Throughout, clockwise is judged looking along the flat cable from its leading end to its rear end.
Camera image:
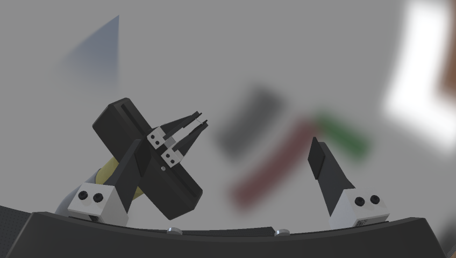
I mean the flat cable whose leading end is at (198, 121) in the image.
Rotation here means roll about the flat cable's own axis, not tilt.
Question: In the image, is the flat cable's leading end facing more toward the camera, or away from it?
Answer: Toward

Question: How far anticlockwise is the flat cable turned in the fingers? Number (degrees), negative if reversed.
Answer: 17
